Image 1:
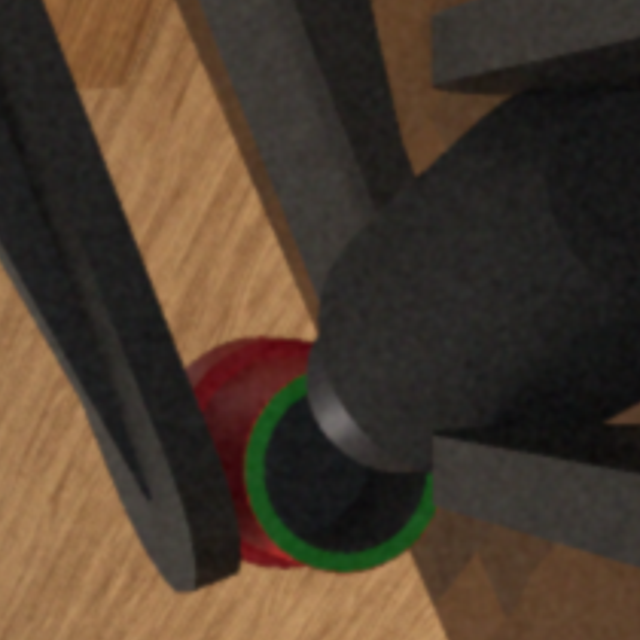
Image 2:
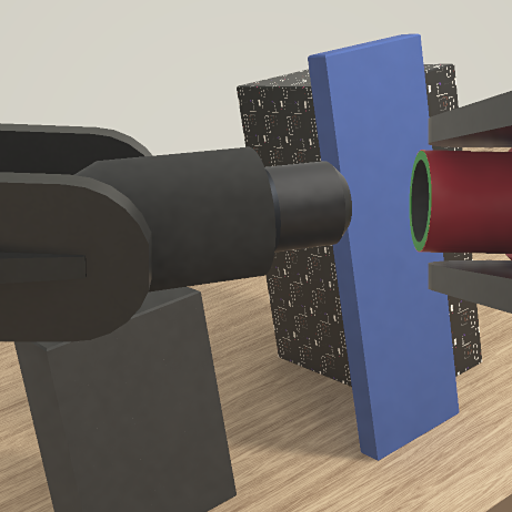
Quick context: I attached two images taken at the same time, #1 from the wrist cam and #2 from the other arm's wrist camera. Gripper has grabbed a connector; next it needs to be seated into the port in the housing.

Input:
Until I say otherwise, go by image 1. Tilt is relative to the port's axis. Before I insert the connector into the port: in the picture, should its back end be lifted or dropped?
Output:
Dropped

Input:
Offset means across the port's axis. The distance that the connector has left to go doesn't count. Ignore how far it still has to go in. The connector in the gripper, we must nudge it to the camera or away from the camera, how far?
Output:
Away from the camera, 3 mm.

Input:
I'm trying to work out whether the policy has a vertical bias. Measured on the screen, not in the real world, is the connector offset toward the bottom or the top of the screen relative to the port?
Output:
Top

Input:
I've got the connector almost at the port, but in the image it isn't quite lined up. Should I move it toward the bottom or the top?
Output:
bottom

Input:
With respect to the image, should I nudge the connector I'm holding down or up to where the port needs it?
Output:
down
